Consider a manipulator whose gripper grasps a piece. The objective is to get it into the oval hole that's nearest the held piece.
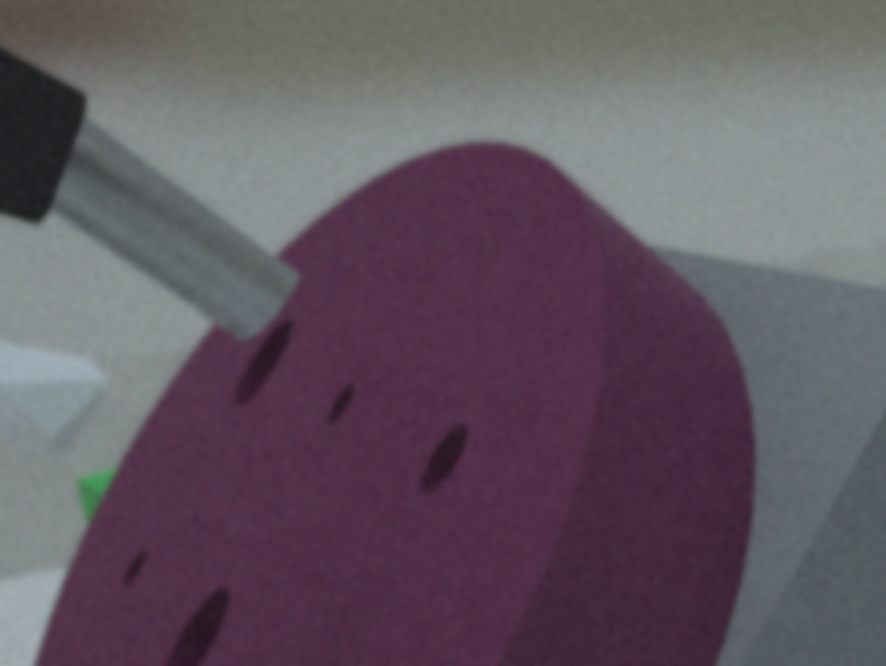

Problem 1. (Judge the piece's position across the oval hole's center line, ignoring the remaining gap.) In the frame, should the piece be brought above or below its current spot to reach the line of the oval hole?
Below

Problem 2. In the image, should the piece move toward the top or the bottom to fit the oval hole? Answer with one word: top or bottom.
bottom

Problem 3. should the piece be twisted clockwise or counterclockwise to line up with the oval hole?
counterclockwise

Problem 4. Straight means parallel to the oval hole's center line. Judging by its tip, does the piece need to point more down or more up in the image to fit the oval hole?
up
